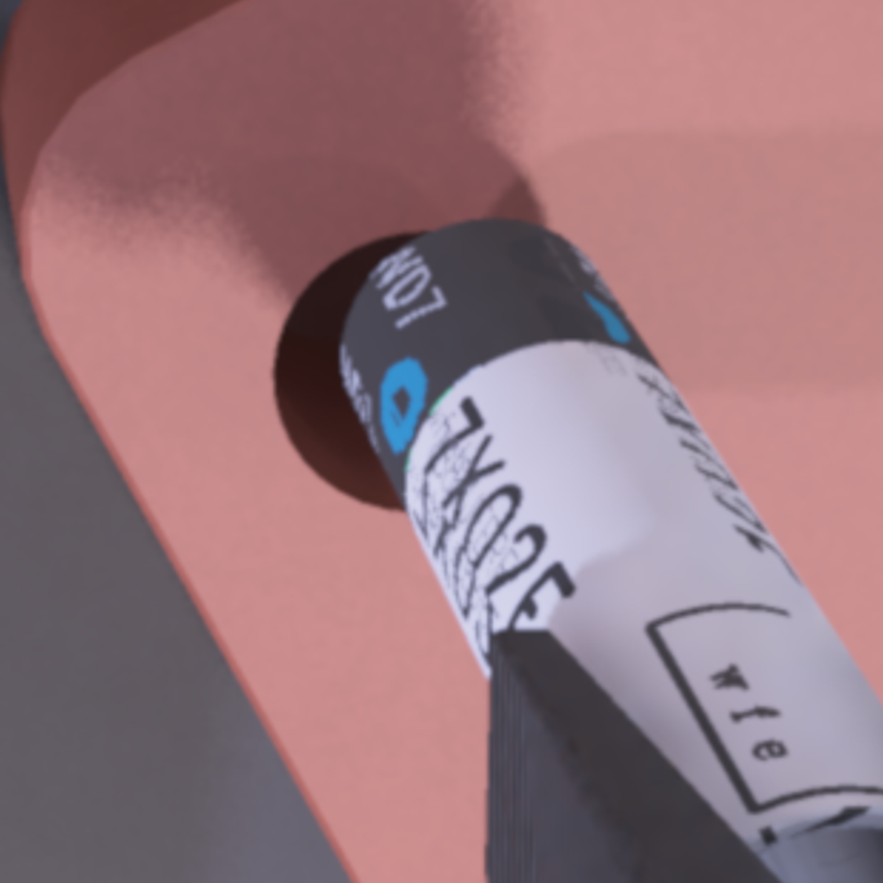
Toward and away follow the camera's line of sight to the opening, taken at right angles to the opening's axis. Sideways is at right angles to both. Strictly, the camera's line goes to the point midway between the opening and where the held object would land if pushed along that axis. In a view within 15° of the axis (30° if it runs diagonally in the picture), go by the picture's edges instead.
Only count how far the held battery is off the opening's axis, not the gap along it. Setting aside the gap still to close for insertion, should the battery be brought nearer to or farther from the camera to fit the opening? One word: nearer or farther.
farther
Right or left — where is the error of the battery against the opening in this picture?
Right
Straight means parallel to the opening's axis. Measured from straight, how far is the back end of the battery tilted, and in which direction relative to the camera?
13°, away from the camera
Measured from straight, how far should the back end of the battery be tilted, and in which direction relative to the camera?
13°, toward the camera
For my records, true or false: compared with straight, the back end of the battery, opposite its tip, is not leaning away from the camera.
False
